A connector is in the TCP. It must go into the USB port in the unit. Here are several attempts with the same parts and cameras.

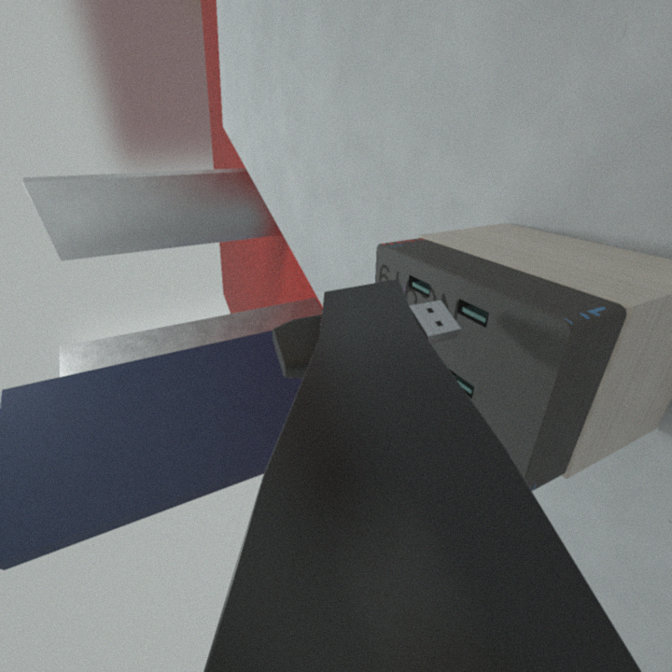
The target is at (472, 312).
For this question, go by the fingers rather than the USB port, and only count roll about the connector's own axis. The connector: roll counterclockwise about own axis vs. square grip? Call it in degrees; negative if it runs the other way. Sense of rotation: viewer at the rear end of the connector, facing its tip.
-22
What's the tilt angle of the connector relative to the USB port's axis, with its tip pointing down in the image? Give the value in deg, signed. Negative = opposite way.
3
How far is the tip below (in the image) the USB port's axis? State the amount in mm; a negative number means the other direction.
0.0
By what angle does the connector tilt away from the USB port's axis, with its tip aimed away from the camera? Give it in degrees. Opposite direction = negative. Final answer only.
-5
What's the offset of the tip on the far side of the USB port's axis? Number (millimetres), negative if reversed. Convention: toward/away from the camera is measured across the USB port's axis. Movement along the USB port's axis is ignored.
0.1
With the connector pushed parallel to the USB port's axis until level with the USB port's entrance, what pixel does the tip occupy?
(471, 312)
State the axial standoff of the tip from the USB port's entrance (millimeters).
9.2

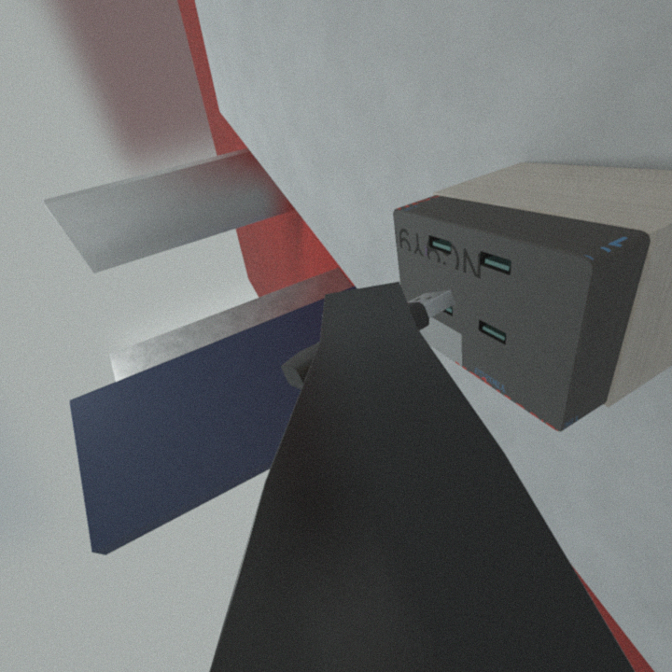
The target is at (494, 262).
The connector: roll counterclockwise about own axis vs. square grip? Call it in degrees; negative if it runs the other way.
23
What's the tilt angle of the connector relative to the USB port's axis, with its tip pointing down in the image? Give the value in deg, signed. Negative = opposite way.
-3
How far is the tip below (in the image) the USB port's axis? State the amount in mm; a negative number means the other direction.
3.1
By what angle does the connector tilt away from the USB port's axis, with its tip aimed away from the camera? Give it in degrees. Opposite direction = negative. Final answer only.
6
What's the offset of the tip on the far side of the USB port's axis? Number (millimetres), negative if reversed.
1.7
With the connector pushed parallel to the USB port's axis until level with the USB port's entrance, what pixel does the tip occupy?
(495, 273)
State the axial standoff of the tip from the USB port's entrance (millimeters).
22.3

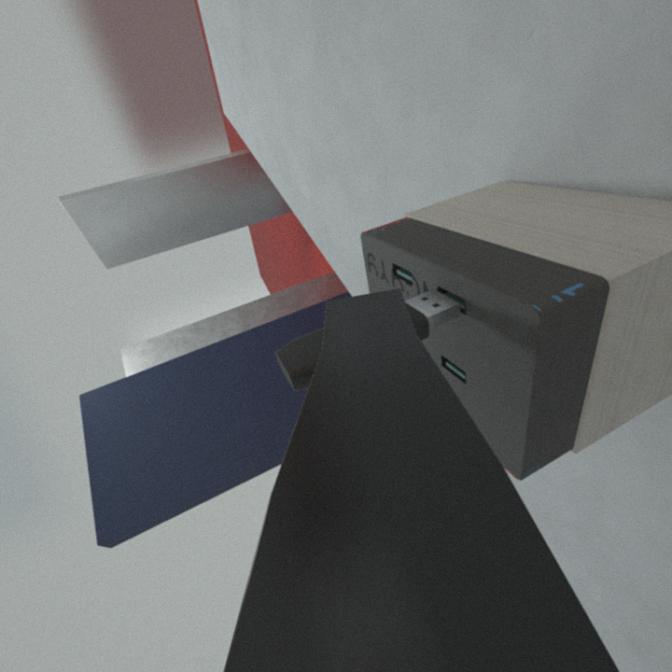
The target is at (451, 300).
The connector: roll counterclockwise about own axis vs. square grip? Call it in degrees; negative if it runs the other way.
0
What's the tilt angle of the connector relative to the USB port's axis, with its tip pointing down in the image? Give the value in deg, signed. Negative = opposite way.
0
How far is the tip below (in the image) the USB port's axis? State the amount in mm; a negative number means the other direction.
0.0
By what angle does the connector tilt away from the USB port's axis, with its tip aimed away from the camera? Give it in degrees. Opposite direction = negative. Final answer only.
0
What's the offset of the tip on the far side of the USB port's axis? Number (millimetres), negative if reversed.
0.0
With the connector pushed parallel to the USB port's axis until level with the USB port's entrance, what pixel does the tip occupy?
(451, 300)
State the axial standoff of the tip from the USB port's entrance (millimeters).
1.7

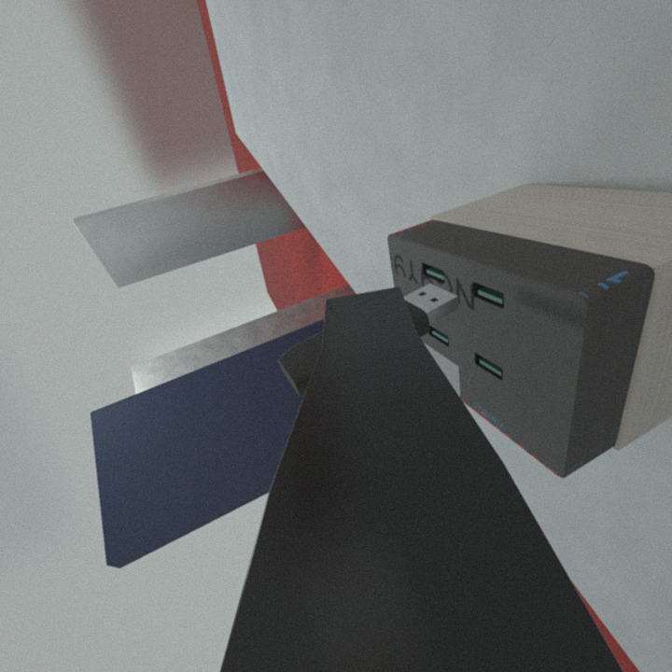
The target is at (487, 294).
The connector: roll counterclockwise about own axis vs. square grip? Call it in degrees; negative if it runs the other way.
0
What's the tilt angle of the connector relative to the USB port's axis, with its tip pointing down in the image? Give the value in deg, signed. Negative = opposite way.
-4
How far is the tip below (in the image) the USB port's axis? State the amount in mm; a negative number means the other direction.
-4.8
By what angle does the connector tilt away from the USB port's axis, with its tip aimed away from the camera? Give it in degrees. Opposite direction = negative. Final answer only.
0
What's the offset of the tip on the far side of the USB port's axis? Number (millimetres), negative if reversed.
2.4
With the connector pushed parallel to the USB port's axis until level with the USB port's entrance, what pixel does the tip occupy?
(476, 282)
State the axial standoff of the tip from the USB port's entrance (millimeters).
11.8

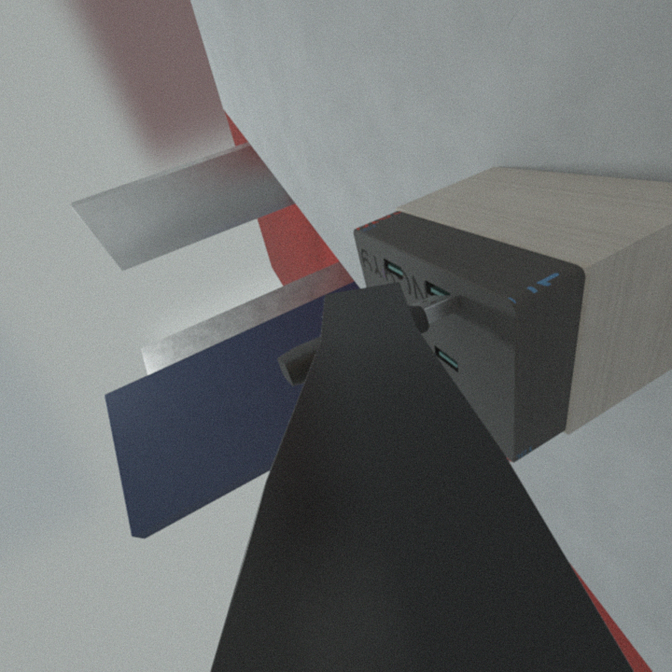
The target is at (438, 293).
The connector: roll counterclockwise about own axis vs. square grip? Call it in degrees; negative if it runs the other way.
22
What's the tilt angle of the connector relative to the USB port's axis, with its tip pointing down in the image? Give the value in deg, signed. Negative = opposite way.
3
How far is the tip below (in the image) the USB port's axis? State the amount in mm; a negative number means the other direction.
3.6
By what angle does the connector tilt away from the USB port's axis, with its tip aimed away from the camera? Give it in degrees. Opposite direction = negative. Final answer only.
3
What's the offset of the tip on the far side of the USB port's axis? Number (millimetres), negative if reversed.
-4.1
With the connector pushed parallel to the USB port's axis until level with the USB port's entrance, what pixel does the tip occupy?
(449, 300)
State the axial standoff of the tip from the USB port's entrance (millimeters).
1.1

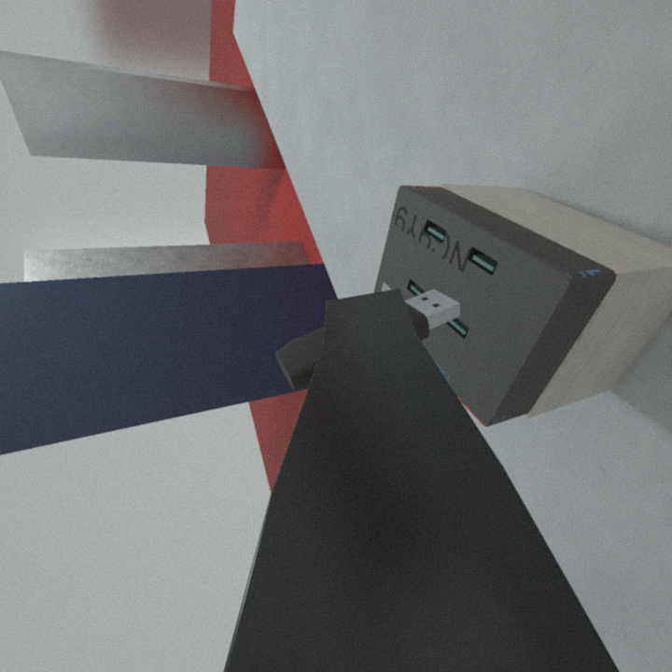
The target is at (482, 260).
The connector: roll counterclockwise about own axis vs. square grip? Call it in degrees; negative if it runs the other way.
0
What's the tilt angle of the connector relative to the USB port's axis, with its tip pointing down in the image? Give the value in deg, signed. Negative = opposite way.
-14
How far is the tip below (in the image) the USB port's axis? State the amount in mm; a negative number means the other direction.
11.7
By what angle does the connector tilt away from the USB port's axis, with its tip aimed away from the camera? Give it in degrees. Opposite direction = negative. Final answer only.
-8
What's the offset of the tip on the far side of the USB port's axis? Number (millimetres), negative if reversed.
-8.1
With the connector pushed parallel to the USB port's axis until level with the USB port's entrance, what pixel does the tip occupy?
(503, 294)
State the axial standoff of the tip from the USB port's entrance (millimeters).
23.8

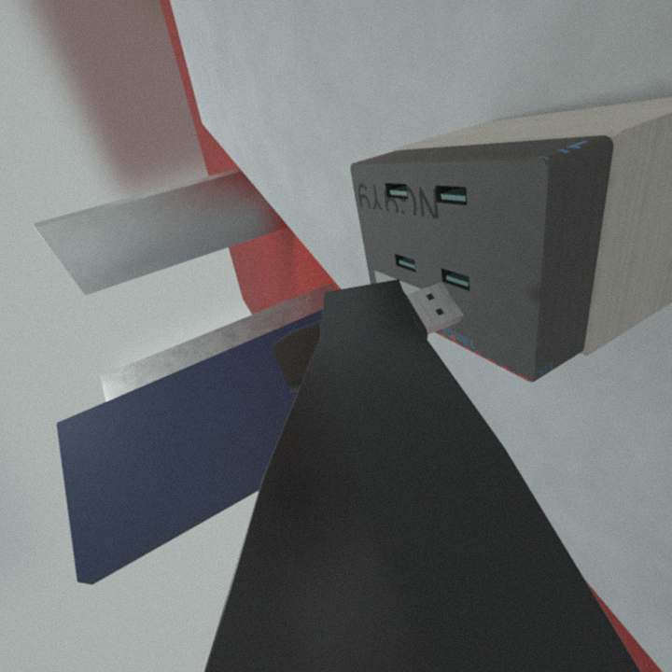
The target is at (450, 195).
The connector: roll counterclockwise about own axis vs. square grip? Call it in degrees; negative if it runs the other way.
-31
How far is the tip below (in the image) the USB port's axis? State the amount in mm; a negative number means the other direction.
28.0
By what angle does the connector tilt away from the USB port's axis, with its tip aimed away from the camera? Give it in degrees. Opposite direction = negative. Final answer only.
-11
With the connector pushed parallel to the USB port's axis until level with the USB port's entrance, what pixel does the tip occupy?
(482, 286)
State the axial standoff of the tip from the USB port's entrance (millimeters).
12.2

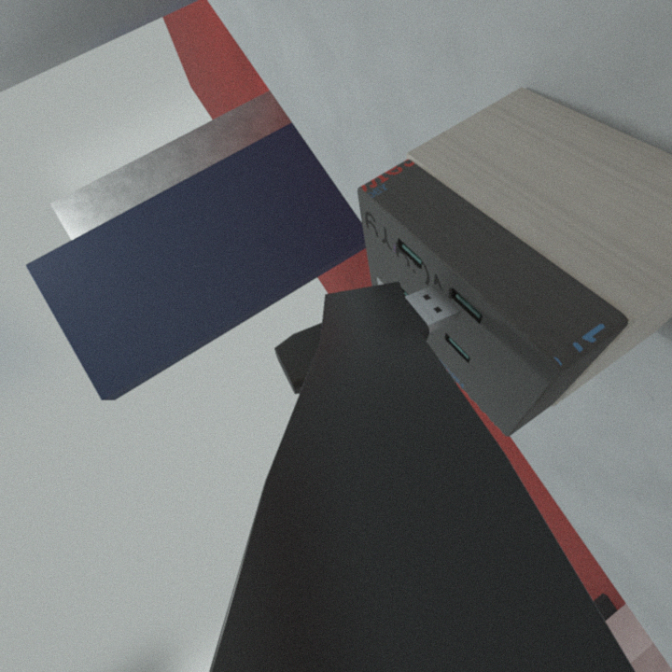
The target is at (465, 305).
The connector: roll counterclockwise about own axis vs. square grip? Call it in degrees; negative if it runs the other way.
-23
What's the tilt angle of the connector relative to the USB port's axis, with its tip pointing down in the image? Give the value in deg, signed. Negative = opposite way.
9
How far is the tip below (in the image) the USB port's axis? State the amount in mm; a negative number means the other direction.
-4.0
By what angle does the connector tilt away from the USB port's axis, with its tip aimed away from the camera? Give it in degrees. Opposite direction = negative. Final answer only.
8
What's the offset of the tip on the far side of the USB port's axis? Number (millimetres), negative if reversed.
1.9
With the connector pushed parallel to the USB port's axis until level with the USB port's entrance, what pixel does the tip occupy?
(455, 296)
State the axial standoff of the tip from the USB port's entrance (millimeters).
3.2
